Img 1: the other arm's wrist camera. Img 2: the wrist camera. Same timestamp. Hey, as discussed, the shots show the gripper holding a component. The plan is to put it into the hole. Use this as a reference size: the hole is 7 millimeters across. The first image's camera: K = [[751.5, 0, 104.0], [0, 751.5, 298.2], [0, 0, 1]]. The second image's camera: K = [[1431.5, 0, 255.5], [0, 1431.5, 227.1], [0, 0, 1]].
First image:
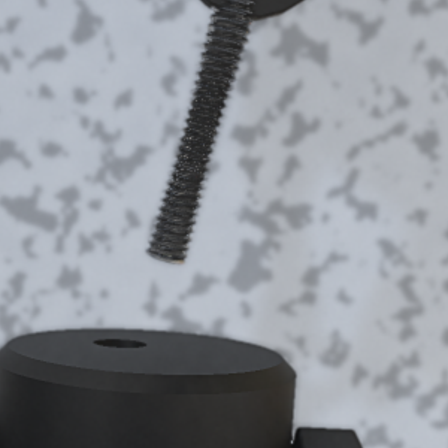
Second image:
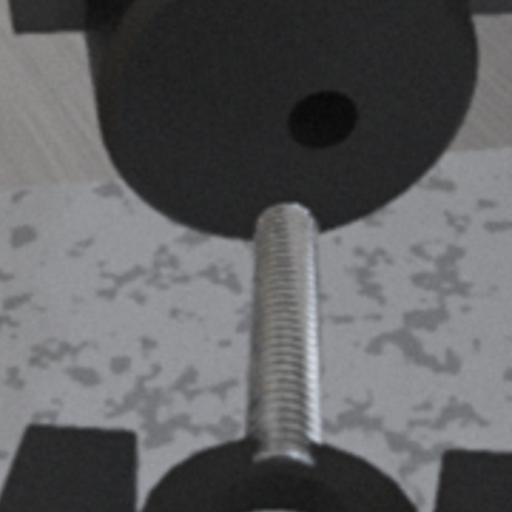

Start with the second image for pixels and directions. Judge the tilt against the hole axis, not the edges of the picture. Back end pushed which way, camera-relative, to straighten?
Away from the camera.
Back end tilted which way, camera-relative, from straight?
Toward the camera.
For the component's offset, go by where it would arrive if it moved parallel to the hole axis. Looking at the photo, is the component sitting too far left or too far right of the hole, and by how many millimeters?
Too far left, 6.5 mm
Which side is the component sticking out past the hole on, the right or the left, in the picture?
left
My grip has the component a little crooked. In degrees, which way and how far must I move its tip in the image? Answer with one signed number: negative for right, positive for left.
9°
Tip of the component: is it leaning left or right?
Right.
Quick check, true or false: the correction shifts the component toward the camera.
True
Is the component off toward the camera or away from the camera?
away from the camera
